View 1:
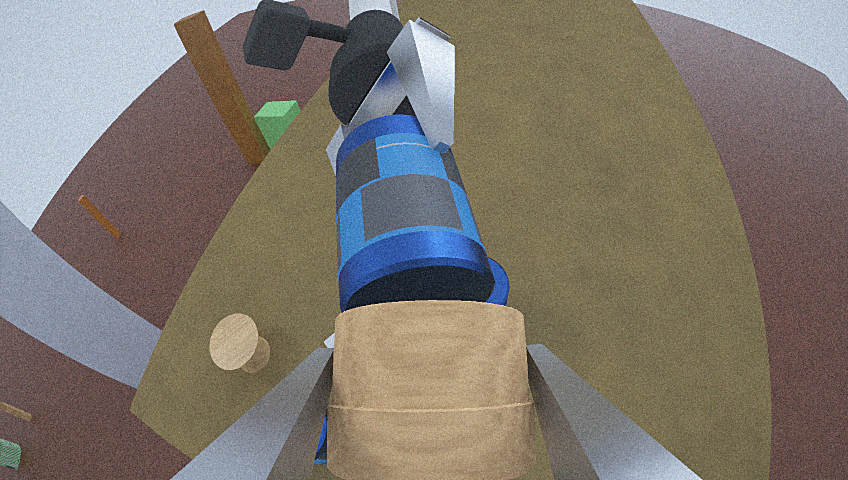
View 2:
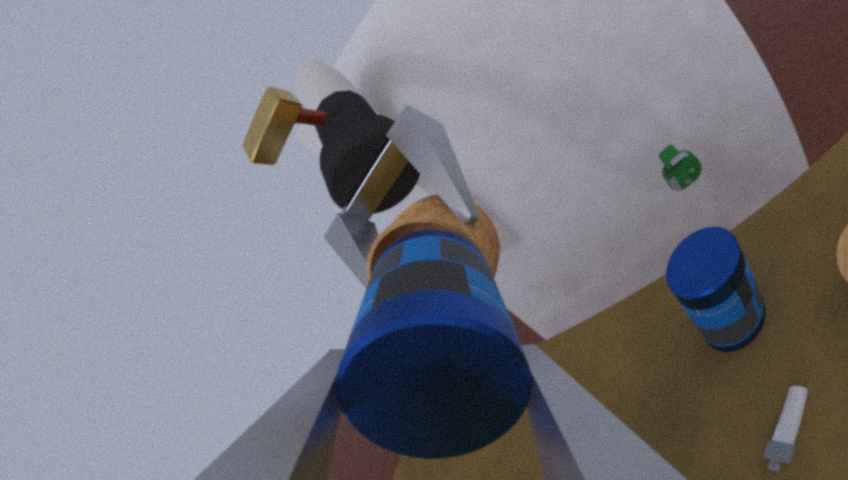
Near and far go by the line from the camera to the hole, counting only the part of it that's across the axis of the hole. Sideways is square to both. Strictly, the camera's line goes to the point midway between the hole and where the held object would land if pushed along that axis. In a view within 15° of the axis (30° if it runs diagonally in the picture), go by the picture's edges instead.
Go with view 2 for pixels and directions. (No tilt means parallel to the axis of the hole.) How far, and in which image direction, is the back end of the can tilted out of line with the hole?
12.2° to the right

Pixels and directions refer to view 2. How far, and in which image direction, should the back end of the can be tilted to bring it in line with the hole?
12.2° to the left

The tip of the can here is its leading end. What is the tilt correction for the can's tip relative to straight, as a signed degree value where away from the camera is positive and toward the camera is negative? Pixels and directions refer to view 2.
-7.7°

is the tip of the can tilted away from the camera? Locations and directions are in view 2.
yes

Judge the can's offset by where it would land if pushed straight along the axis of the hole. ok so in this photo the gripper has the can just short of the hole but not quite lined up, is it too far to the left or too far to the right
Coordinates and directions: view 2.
too far to the right

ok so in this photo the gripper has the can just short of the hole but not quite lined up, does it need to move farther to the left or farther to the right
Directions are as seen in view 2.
farther to the left

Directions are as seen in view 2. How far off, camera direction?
3 mm too close to the camera.
